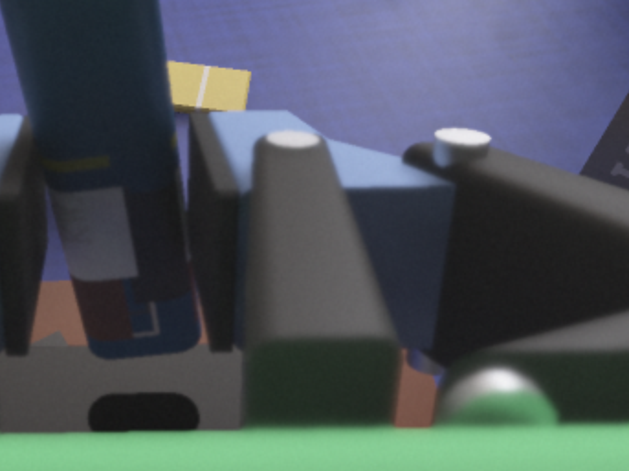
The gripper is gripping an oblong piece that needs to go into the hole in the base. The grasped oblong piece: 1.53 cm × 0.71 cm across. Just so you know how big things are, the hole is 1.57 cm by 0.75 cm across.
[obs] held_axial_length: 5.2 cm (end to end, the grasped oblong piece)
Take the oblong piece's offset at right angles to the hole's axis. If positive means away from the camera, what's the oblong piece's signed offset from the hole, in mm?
+5.4 mm
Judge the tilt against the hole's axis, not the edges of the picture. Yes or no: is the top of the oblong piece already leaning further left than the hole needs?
yes
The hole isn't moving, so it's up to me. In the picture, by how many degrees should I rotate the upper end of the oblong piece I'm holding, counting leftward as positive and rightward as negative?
-8.7°
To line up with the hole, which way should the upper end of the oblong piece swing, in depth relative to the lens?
Toward the lens
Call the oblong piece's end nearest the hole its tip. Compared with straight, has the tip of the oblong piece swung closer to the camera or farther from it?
closer
